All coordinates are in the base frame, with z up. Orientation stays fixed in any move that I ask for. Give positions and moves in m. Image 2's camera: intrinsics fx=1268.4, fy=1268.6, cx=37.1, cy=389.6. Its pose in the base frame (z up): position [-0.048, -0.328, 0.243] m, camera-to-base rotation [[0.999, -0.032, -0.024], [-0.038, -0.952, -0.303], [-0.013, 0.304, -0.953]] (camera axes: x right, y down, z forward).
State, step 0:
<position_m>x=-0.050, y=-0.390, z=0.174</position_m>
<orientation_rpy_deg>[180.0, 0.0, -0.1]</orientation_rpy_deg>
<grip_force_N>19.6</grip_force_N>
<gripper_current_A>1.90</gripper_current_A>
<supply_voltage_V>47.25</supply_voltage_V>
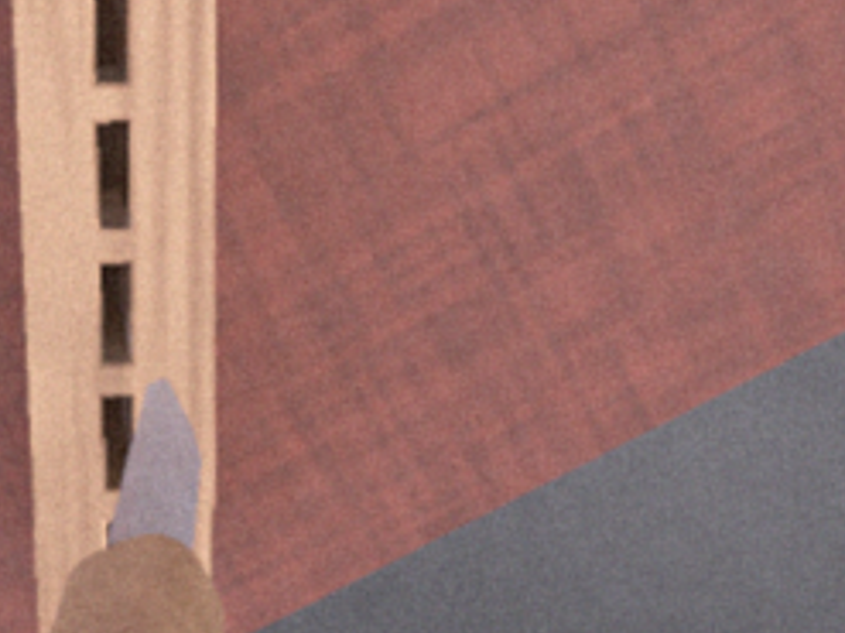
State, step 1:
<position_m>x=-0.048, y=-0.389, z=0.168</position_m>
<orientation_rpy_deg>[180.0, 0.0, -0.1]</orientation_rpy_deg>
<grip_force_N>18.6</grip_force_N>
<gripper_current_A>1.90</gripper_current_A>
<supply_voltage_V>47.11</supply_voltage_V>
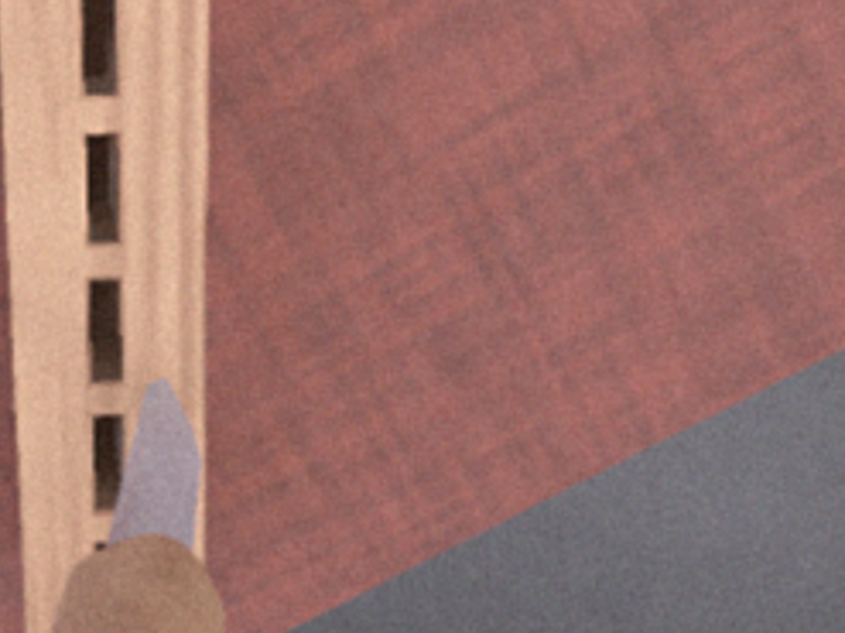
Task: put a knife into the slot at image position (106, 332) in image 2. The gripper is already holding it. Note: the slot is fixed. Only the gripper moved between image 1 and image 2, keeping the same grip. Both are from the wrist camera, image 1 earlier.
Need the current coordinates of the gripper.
x=-0.048, y=-0.389, z=0.168
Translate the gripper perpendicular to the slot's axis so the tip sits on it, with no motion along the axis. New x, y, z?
x=-0.059, y=-0.377, z=0.168
